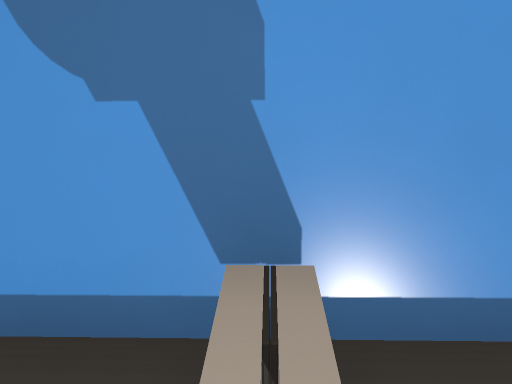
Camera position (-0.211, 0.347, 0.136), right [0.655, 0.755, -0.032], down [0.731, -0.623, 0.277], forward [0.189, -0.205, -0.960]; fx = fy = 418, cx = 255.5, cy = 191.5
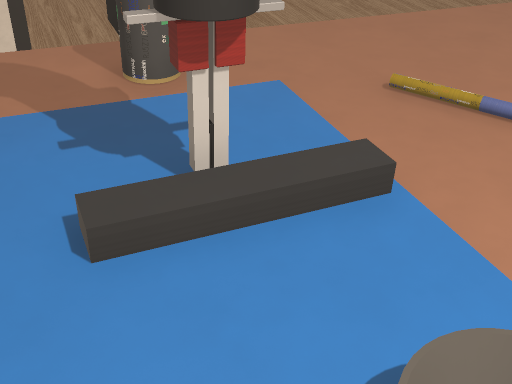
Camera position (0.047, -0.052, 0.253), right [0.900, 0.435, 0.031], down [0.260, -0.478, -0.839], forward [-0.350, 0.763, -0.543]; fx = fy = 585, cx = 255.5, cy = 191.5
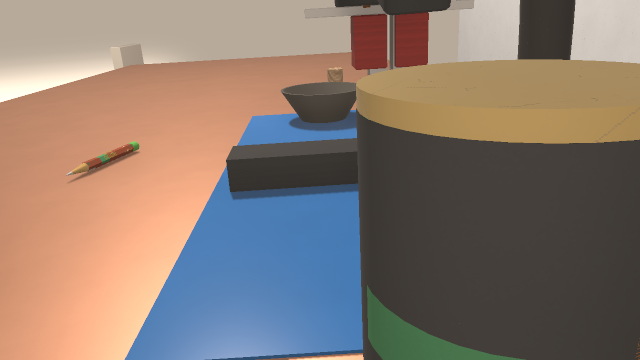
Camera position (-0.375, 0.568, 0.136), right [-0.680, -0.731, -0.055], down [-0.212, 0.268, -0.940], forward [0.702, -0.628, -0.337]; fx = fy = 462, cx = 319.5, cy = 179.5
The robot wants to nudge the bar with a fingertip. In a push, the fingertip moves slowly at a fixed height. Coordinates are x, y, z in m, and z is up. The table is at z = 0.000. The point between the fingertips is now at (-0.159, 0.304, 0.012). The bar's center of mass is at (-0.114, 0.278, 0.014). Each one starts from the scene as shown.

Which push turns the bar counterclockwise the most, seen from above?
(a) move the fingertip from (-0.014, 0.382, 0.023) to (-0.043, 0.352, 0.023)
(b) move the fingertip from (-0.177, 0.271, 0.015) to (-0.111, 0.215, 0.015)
(b)

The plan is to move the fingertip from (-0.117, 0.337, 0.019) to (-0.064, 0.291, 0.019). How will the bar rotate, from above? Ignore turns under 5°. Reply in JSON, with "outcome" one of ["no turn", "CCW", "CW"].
{"outcome": "CW"}

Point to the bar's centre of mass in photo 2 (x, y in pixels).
(244, 193)

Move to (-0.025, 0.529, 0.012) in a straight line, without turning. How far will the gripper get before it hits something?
All the way

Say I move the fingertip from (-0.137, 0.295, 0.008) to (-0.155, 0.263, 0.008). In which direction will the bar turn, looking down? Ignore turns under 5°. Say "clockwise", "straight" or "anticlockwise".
straight

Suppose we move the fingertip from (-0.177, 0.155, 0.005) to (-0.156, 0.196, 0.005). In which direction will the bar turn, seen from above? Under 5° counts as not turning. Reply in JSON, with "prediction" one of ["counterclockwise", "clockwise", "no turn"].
{"prediction": "no turn"}
